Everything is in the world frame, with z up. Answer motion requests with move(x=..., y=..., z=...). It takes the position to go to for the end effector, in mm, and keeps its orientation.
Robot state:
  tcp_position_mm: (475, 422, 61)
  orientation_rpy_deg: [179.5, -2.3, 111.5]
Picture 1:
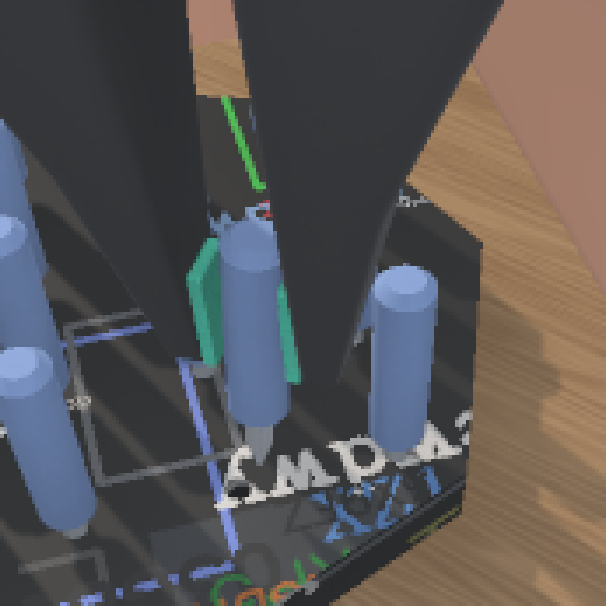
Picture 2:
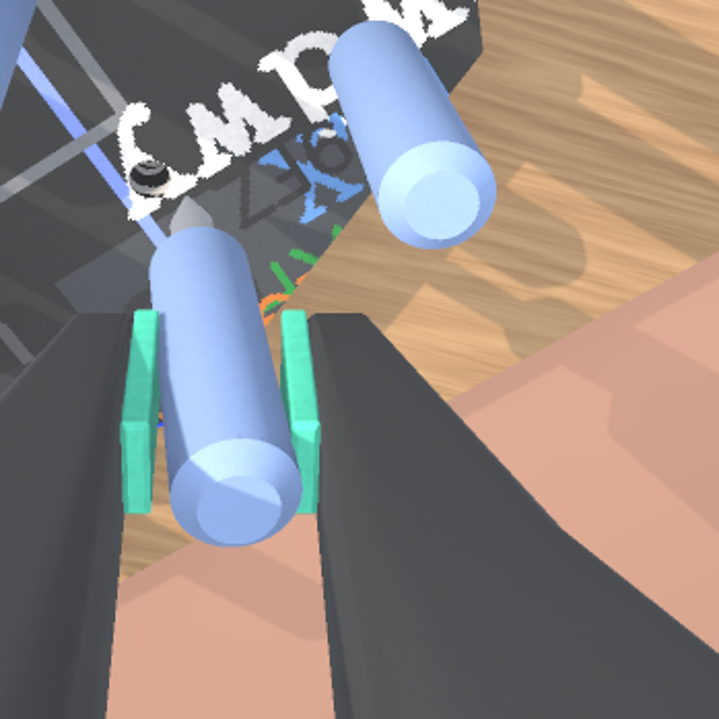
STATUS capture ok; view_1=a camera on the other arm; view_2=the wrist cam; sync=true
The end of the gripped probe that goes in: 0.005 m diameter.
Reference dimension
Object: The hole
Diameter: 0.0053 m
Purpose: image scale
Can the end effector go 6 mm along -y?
move(x=475, y=416, z=61)
